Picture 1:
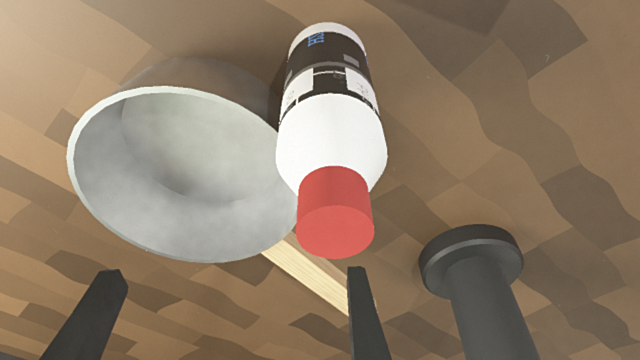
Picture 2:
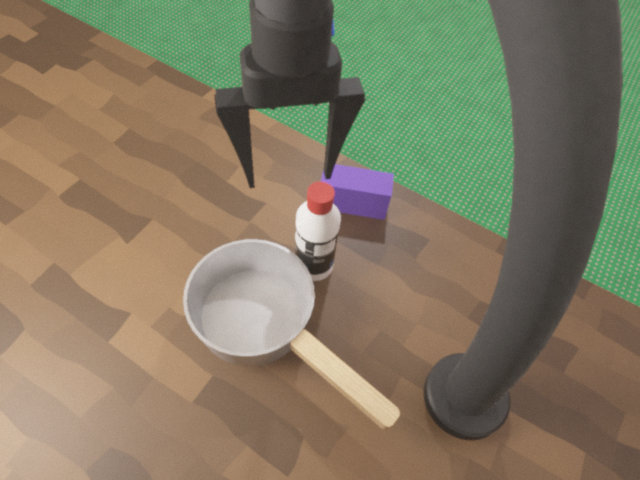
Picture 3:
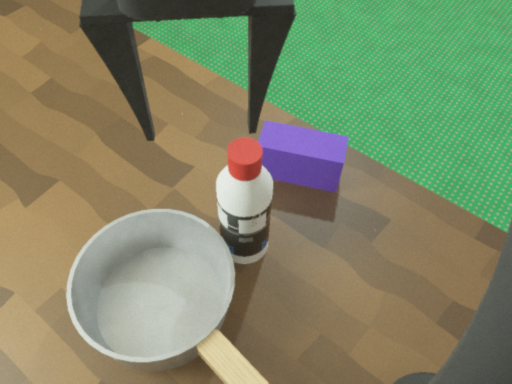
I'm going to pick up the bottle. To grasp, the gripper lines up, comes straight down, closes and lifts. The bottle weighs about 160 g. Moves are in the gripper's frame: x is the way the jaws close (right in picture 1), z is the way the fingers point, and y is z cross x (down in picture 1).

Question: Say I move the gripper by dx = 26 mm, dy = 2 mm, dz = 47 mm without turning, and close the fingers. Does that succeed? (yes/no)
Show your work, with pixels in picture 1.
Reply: Open fingertips: (231, 184) and (404, 182)
Their height above the table: 119 mm
Way in: clear.
The fingers overlap it by 26 mm from their tips.
Width at the pads: 31 mm
Once gripped, the pads press on it about 15° from head-on.
Weight: about 160 g
Center of mass: (329, 112), 1 mm horizontally from the middle of where it's gripped
The pads can hold that.
Answer: yes

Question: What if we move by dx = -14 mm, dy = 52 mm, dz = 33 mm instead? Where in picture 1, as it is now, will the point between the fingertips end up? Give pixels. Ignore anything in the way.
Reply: (232, 285)

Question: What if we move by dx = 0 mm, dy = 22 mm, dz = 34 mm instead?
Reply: (255, 240)

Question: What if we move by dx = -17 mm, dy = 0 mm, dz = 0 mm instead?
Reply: (181, 277)

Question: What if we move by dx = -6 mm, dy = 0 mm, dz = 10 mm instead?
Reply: (223, 252)

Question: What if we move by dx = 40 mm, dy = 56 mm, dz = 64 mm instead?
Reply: (345, 240)

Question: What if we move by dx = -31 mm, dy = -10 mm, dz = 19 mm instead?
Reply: (145, 213)

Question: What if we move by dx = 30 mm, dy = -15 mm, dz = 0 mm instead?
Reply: (331, 243)
